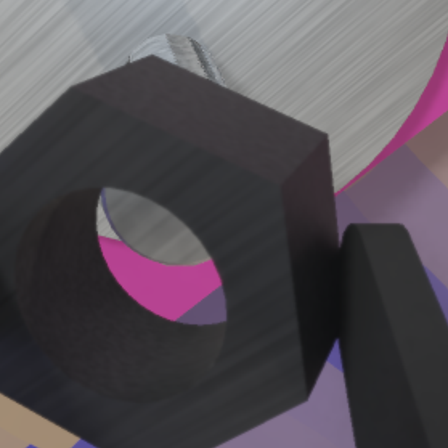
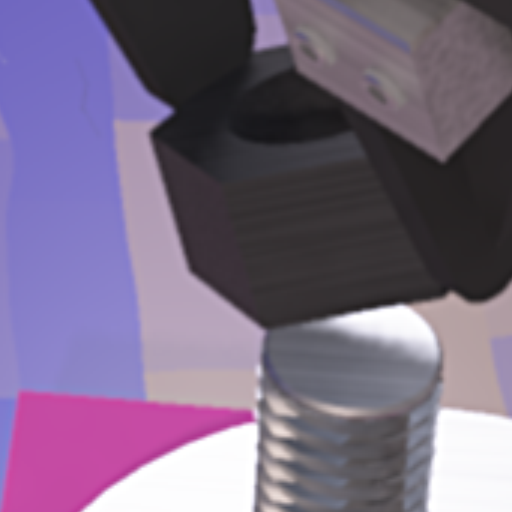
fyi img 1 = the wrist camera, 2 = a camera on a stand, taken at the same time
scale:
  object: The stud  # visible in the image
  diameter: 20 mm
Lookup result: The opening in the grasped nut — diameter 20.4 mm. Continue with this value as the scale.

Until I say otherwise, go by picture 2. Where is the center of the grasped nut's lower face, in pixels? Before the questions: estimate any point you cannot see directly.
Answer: (361, 243)
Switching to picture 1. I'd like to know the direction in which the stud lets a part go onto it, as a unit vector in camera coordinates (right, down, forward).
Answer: [0.00, -0.42, 0.91]
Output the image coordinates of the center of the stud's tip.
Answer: (180, 193)
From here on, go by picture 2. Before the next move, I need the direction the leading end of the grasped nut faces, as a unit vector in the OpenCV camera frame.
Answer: [0.29, 0.90, 0.33]
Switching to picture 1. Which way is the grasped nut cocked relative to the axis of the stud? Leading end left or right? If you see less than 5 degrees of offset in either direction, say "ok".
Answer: right
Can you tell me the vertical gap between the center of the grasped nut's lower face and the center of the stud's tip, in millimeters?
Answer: 15.1 mm
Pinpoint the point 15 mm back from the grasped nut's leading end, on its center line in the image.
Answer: (124, 291)
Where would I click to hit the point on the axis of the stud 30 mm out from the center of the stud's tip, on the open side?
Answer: (190, 294)
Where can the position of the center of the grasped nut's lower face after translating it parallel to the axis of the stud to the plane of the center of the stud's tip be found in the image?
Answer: (180, 192)
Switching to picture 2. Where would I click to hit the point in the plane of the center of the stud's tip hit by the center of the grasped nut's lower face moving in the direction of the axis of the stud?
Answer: (352, 349)
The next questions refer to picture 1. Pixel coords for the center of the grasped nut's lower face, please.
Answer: (184, 235)
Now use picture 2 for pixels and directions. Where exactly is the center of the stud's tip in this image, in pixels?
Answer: (352, 349)
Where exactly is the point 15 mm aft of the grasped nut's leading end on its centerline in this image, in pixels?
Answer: (326, 115)
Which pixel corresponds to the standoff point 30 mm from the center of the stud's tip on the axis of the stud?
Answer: (370, 133)
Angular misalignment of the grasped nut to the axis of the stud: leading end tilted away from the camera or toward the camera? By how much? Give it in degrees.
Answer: toward, 14 degrees
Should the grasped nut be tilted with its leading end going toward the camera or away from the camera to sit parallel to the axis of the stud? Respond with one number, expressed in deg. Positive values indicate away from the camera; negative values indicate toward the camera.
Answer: 14
